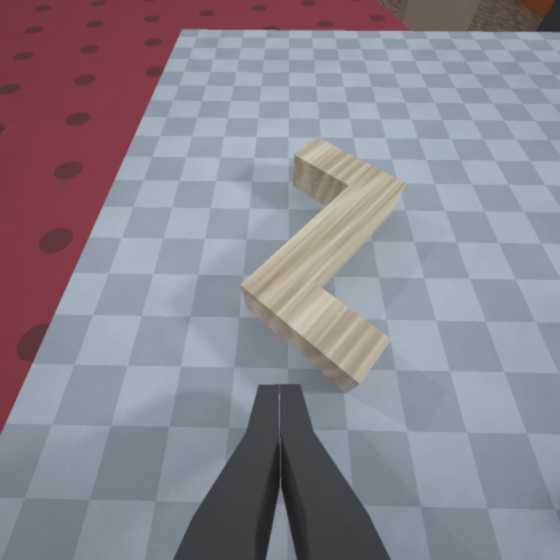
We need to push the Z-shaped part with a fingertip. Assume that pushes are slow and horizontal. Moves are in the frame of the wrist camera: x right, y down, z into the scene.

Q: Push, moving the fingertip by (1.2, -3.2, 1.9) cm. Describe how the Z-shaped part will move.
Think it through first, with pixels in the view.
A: The push goes from (279, 407) to (307, 311).
In the view, it goes mostly up.
The center of mass is at (329, 242).
The push's line passes through the center of mass.
Pushing up, through the center of mass, slides it with almost no turn.
Answer: It slides along with almost no turn.
